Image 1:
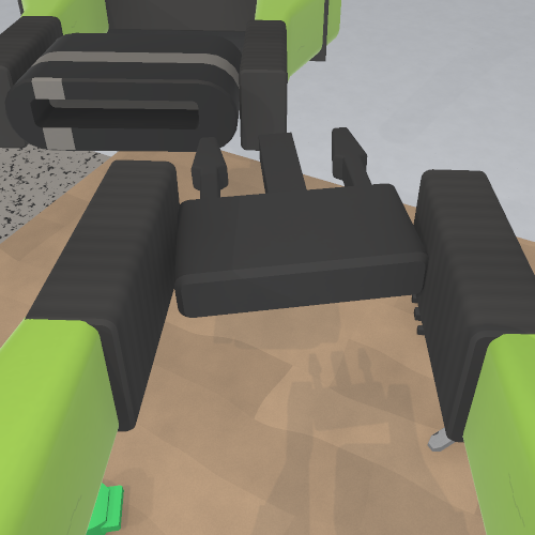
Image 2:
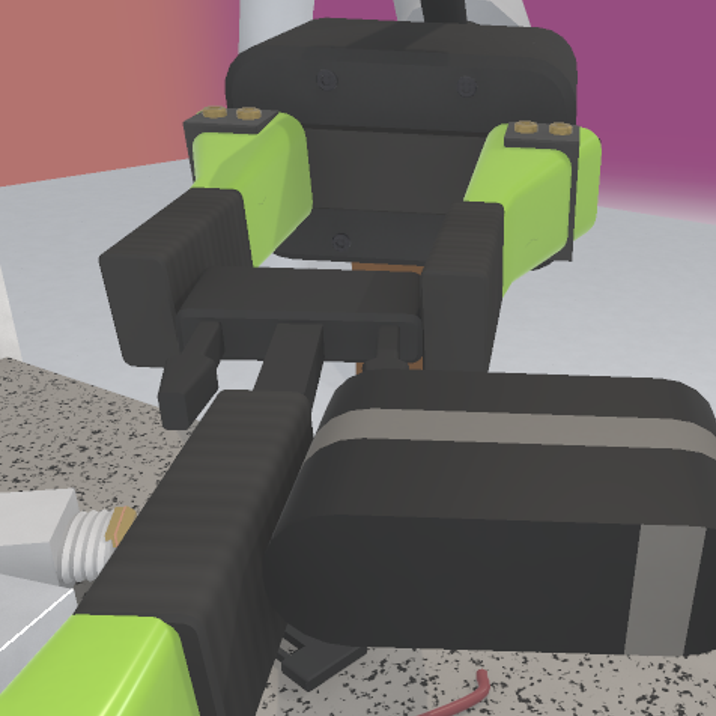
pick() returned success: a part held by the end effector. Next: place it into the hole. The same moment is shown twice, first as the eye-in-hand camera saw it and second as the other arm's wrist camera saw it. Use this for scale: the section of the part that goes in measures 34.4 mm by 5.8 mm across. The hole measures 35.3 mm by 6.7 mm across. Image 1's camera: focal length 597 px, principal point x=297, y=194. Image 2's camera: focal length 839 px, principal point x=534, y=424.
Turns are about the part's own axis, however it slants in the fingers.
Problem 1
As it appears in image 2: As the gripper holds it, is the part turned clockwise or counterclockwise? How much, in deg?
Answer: 2° clockwise

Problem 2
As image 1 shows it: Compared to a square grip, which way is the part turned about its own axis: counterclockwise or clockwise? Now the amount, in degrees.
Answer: 2° counterclockwise

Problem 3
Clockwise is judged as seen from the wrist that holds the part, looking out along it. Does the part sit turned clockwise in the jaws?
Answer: no
